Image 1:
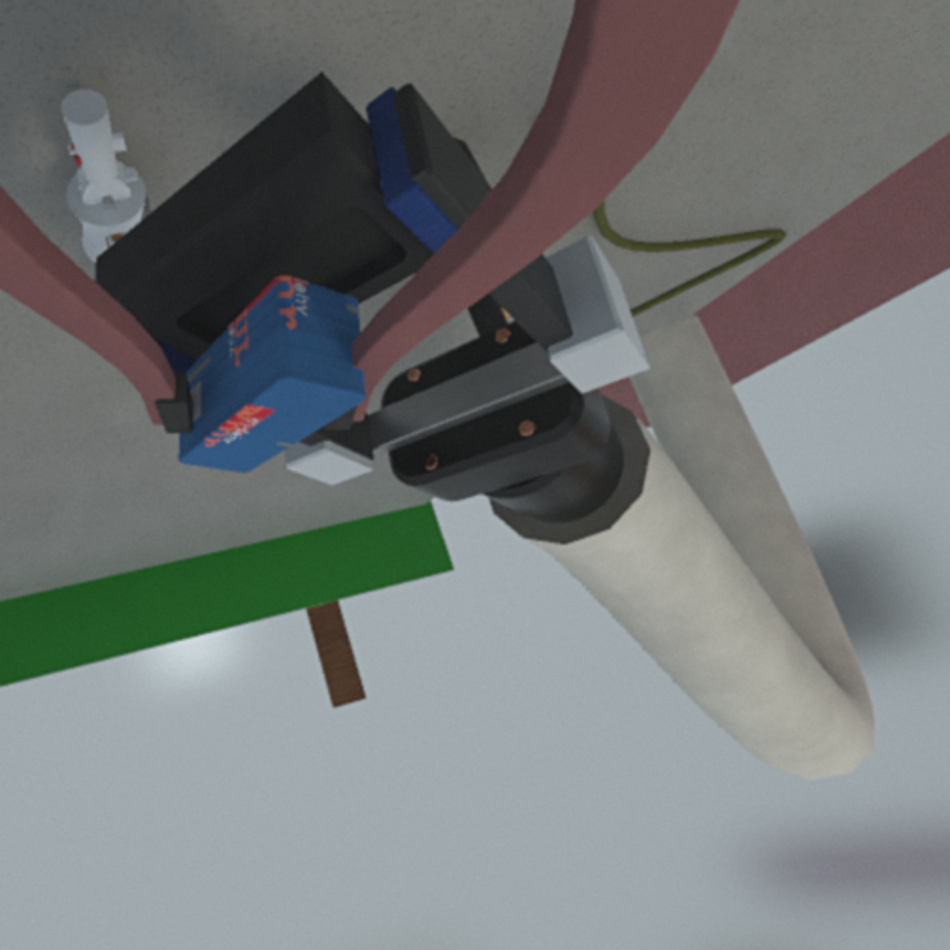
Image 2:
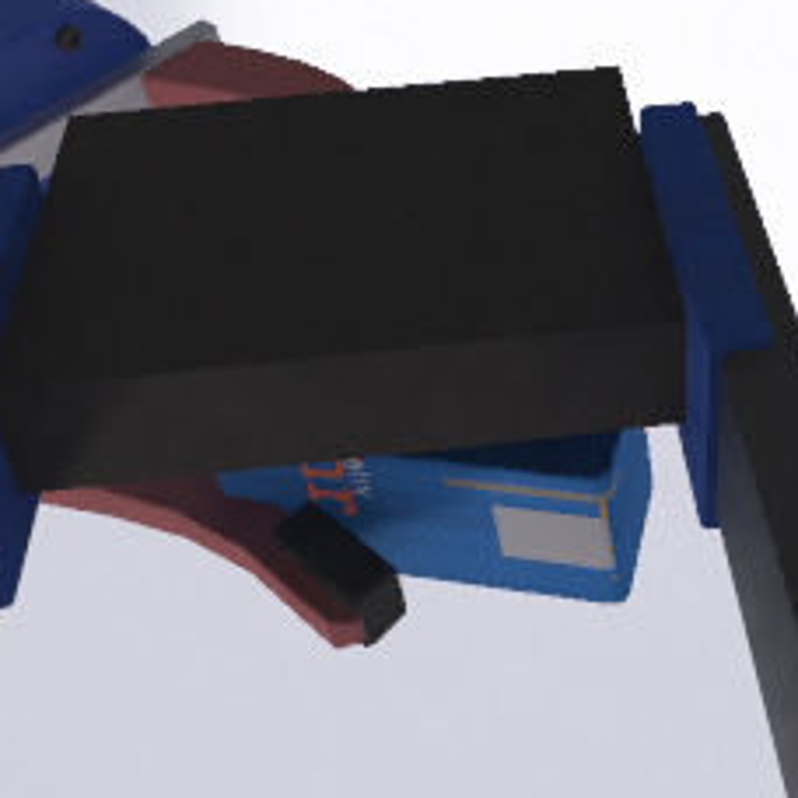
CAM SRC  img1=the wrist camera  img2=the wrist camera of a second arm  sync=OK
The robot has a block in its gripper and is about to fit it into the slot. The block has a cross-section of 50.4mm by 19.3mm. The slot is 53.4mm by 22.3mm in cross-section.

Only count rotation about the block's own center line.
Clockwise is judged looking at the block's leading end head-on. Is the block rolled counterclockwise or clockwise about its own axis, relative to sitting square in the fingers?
Counterclockwise
